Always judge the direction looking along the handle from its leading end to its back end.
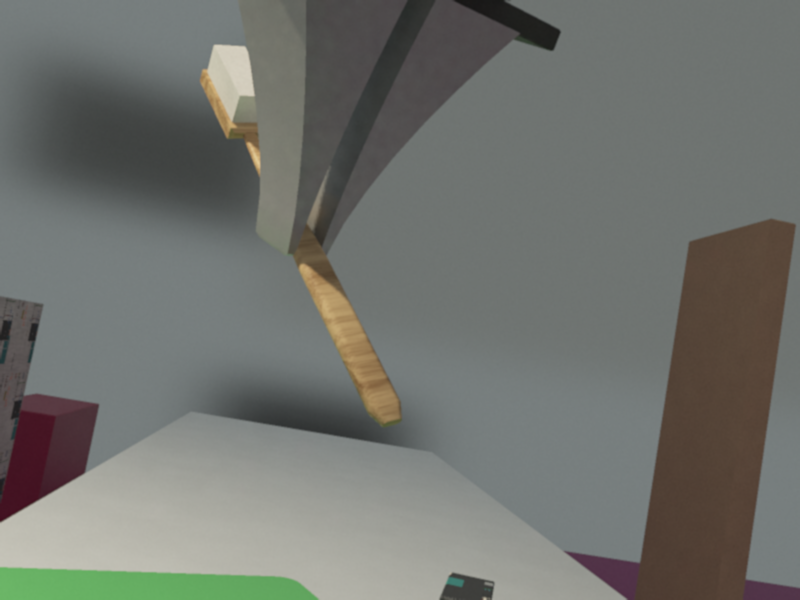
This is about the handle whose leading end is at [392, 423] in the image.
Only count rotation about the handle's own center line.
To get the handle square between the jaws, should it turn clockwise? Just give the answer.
Yes
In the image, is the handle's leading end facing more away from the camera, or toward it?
Toward
